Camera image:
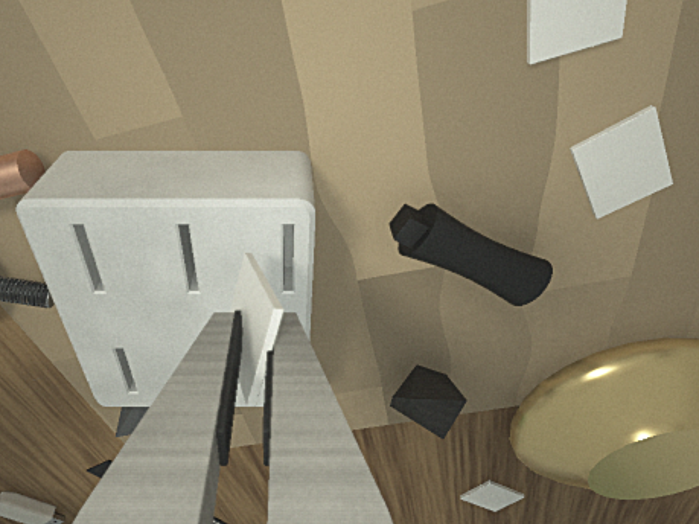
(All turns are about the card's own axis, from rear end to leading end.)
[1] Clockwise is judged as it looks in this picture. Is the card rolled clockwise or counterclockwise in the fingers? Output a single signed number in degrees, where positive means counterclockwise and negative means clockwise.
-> -15.6
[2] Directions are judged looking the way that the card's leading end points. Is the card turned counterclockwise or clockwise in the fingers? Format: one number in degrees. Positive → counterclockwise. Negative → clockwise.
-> -15.6
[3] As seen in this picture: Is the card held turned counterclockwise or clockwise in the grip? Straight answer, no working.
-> clockwise
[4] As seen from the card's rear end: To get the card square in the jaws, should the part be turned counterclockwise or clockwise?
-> counterclockwise
